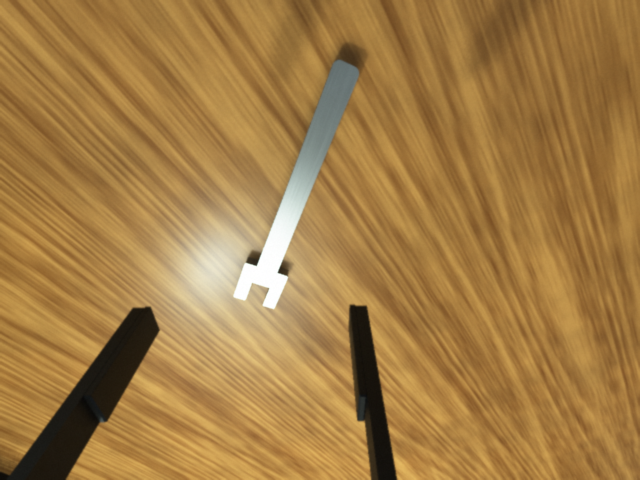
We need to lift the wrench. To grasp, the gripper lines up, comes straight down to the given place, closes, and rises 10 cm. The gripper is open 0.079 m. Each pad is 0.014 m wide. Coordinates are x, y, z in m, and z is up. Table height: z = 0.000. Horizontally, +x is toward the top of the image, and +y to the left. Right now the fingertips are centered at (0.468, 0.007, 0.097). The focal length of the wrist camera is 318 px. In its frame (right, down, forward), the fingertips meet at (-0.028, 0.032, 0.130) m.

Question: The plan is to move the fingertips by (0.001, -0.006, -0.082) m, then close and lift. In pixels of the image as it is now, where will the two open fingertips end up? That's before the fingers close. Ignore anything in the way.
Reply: (223, 223) and (349, 221)

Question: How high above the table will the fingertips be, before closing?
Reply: 0.015 m

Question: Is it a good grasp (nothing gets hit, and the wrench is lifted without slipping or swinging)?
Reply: No

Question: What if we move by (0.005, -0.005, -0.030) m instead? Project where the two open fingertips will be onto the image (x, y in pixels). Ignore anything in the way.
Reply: (190, 265) and (354, 263)

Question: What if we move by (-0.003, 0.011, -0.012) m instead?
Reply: (144, 302) and (321, 301)

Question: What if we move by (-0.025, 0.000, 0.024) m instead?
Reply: (146, 409) and (350, 409)

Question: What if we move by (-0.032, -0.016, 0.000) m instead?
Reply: (209, 368) and (381, 367)
